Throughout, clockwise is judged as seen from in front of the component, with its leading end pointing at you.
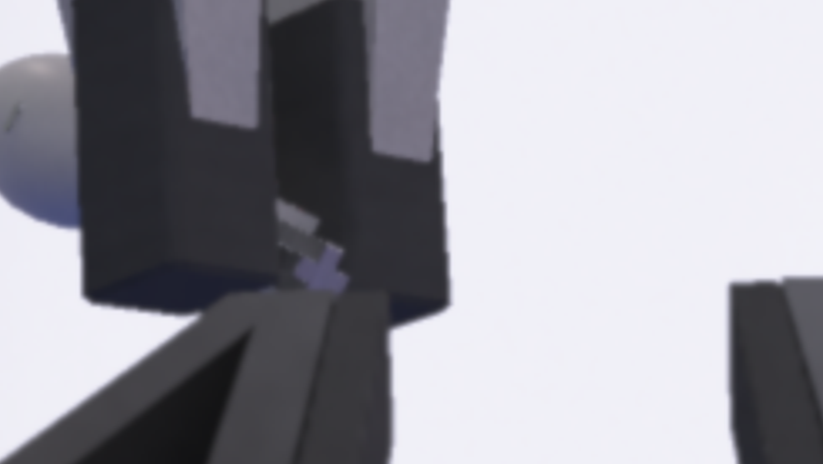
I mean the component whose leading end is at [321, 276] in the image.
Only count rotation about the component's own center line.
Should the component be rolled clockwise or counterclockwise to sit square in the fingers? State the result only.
counterclockwise
